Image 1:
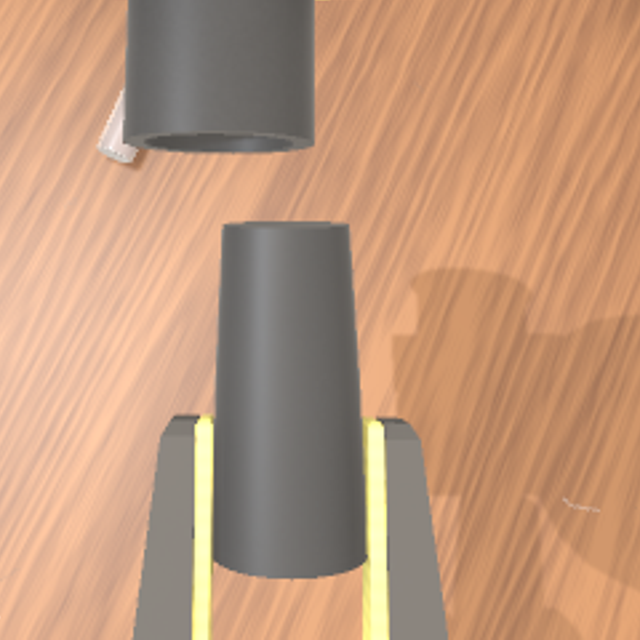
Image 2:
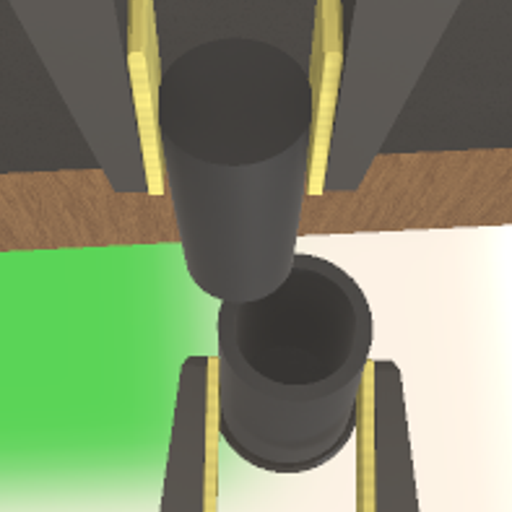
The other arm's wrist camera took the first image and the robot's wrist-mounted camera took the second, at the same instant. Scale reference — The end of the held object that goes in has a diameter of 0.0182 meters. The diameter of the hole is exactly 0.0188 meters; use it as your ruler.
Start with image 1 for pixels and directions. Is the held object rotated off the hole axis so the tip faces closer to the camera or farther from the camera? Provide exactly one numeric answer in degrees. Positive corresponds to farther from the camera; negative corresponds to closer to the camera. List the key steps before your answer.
If it were straight, the held object would be seen about 87° from end-on
It's seen about 93° from end-on
Its back end leans 93 - 87 = 6° farther from the camera, so its tip points closer to the camera
So: -6
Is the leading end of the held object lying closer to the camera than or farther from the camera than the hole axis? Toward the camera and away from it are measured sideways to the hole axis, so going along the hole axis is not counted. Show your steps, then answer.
Image 1: tip at [285, 224], hole at [218, 143]
Image 2: tip at [239, 253], hole at [295, 325]
Let g be the gap along the axis, d the offset away from image 1's camera, and s the offset to the right in image 1
s ≈ 8.5 mm
In image 1 it looks 10.1 mm out along the axis: 0.99 g + 0.12 d = 10.1
In image 2 it looks 9.4 mm out along the axis: 0.33 g + 0.93 d - 0.14 s = 9.4
Solving: g = 9.2 mm, d = 8.1 mm
So: farther
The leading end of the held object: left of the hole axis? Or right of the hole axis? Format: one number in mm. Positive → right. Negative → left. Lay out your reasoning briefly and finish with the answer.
Tip at [285, 224], hole at [218, 143]
Gap along the axis ≈ 9.2 mm
Pushed straight in, it lands at [285, 151]
Its miss has a component of 67.0 px right
Scale that way ≈ 7.9 px/mm
Offset = 67.0 / 7.9 = 8.5 mm
So: 8.5
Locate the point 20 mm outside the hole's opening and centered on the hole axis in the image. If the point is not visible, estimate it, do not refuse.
[216, 312]
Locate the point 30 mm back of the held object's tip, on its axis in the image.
[288, 473]
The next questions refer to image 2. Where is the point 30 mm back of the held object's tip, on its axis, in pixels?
[235, 141]
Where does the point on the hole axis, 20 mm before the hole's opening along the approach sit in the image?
[301, 277]
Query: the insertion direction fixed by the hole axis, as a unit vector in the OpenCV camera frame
[0.02, 0.44, 0.90]
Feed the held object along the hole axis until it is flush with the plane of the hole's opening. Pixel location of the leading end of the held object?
[239, 276]
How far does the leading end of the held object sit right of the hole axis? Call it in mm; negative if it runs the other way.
-9.0
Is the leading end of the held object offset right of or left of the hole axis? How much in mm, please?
left, 9.0 mm
